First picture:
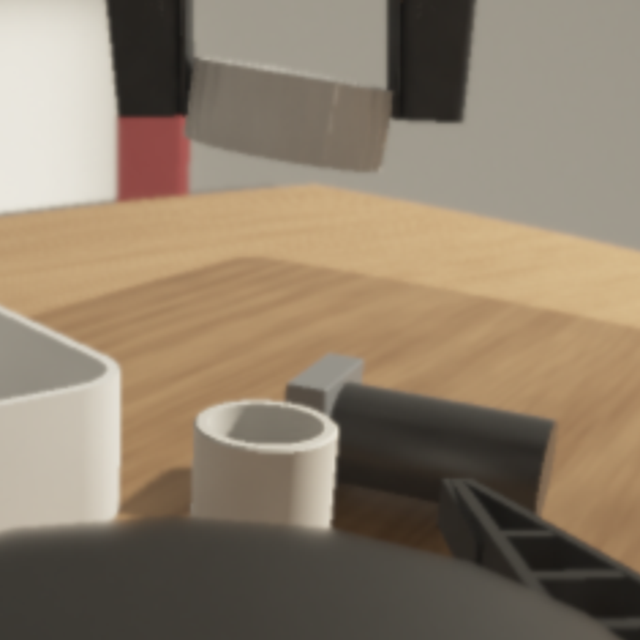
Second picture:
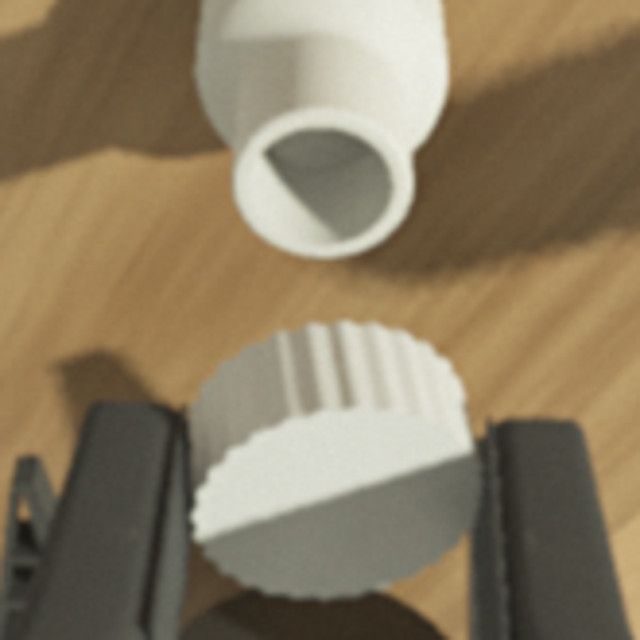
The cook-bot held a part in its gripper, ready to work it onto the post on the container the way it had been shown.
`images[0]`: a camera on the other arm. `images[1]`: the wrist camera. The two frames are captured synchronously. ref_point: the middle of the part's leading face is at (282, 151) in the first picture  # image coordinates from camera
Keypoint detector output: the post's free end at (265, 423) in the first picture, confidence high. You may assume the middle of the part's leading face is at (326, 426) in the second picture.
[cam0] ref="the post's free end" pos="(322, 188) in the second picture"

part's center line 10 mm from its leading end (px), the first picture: (293, 86)
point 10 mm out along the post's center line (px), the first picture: (269, 363)
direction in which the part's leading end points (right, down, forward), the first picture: [-0.15, 0.91, 0.39]
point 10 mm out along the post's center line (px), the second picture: (322, 237)
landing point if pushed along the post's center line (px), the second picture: (325, 183)
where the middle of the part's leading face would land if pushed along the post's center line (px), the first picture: (269, 421)
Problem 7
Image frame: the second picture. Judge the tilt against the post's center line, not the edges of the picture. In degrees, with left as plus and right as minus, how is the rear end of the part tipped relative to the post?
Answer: -7.2°
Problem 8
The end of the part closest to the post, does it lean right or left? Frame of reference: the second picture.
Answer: It leans left.
